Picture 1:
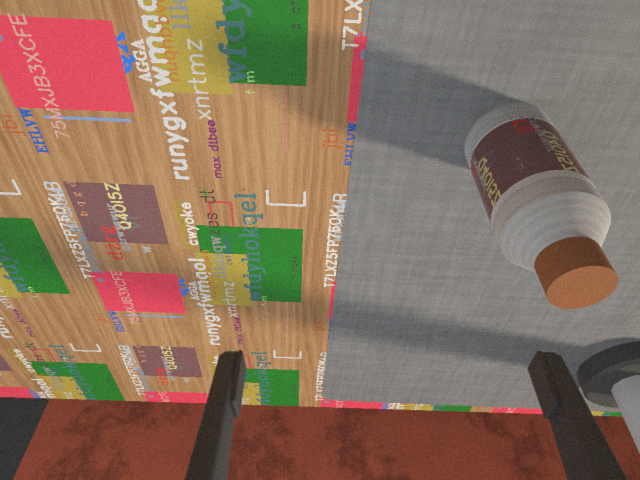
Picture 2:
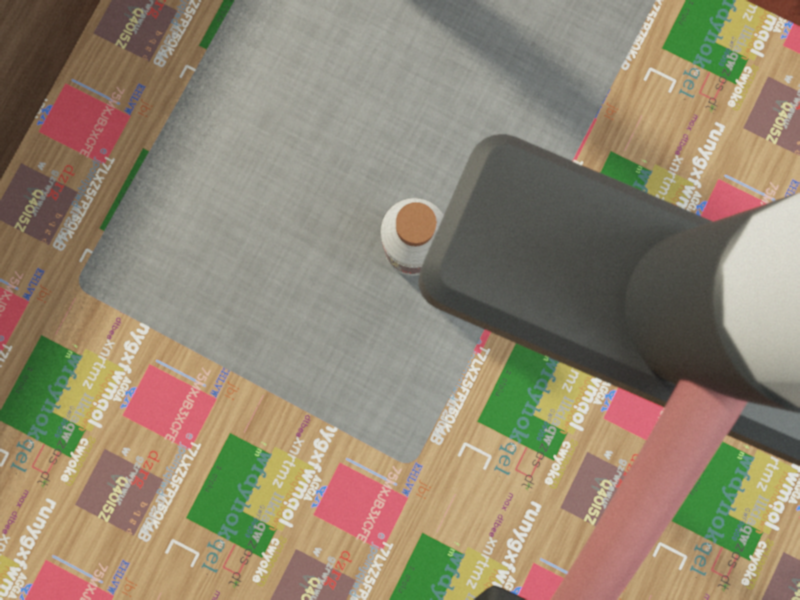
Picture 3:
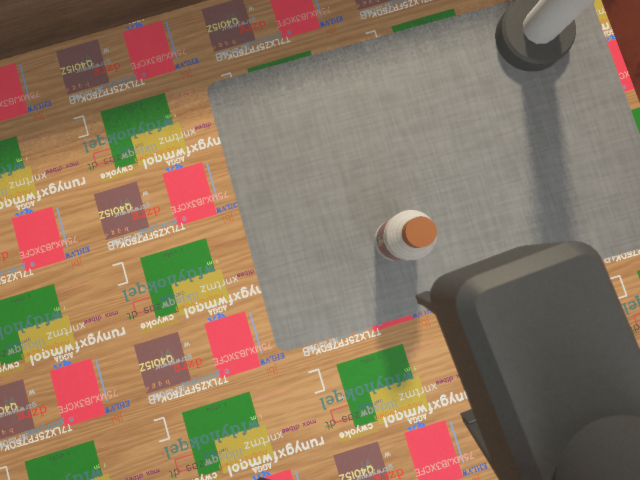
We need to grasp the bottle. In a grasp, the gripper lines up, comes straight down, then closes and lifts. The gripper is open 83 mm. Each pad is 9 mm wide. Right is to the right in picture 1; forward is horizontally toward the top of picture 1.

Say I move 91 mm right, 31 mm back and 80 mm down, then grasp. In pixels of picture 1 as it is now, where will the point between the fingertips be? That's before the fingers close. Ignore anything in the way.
[564, 245]

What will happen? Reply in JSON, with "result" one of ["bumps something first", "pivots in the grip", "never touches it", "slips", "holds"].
{"result": "holds"}

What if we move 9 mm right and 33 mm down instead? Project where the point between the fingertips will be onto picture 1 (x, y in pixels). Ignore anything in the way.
[403, 274]

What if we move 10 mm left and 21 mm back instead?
[350, 393]
